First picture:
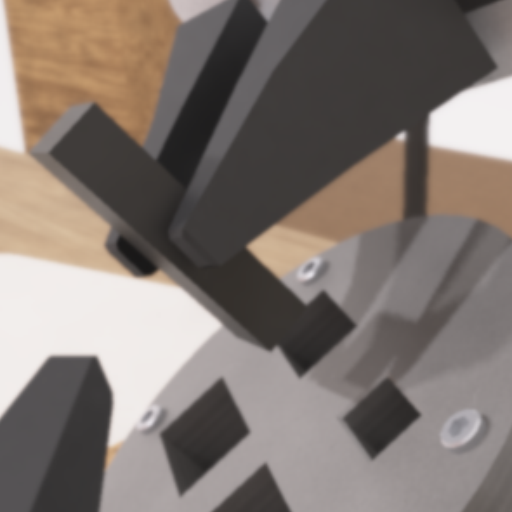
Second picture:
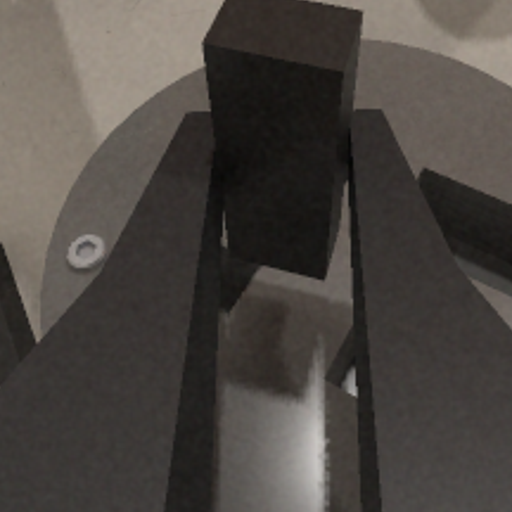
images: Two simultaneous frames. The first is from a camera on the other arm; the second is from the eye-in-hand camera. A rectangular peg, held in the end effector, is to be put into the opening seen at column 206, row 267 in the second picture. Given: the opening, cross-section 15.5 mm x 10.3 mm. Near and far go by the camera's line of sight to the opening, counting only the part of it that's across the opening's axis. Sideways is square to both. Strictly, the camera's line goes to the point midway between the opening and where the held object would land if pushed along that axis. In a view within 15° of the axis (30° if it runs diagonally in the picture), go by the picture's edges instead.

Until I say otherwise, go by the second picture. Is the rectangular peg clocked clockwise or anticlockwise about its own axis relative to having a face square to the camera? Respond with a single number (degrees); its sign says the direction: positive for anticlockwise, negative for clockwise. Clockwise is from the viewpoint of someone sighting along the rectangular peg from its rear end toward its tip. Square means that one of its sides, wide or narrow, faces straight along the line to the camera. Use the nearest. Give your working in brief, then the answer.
Across its tip, its midline runs from (239, 231) to (332, 253)
Square to the camera, that would run from (236, 242) to (333, 241)
So it's rolled about 16° clockwise
Answer: -16
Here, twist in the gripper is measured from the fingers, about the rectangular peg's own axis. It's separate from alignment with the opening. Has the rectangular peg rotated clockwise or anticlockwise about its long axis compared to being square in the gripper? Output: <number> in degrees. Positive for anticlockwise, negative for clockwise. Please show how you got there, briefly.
Across its tip, its midline runs from (239, 231) to (332, 253)
Square in the fingers, that would run from (236, 242) to (333, 242)
So it's rolled about 15° clockwise
Answer: -15
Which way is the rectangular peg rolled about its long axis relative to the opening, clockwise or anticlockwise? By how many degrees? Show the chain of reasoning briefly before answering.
Across its tip, its midline runs from (239, 231) to (332, 253)
Matched to the opening, that would run from (244, 221) to (328, 263)
So it's rolled about 14° anticlockwise
Answer: anticlockwise, 14°
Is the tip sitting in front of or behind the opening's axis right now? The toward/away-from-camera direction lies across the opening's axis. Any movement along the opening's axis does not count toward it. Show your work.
The second picture: tip at (285, 242), opening at (206, 267)
The first picture: tip at (271, 322), opening at (378, 414)
Let g be the gap along the axis, d the offset away from the second picture's camera, and s the offset to the right in the second picture
s ≈ 13.1 mm
In the second picture it looks 0.2 mm out along the axis: 0.47 g + 0.88 d - 0.1 s = 0.2
In the first picture it looks 22.9 mm out along the axis: 0.84 g - 0.33 d + 0.43 s = 22.9
Solving: g = 17.5 mm, d = -7.7 mm
Answer: in front
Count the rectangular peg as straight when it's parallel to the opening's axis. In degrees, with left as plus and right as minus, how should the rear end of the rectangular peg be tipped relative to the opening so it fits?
+2°
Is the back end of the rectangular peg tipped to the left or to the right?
right
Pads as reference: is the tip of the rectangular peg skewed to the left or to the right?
left
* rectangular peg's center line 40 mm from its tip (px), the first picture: (75, 142)
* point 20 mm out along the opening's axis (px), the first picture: (298, 333)
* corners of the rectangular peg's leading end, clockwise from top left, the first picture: (271, 295), (308, 306), (271, 352), (236, 337)
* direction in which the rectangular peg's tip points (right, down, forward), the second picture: [-0.03, 0.63, 0.77]
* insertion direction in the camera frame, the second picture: [0.01, 0.61, 0.79]
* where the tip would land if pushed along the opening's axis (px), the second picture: (289, 292)
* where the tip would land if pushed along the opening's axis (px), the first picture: (337, 389)
